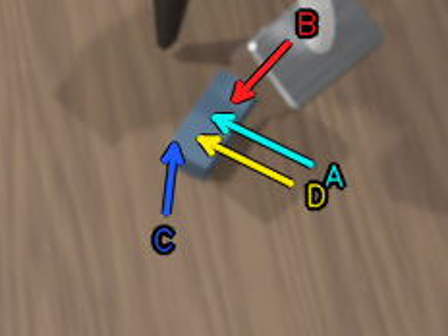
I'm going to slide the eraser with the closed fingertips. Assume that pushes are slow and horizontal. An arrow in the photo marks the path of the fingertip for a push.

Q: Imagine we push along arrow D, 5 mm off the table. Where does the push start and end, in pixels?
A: From [291, 183] to [201, 139]

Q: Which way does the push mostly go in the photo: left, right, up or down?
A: left

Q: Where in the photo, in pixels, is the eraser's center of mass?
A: [212, 124]

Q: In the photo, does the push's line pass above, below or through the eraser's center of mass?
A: Below it

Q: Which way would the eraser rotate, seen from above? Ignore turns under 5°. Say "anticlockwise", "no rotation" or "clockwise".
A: clockwise
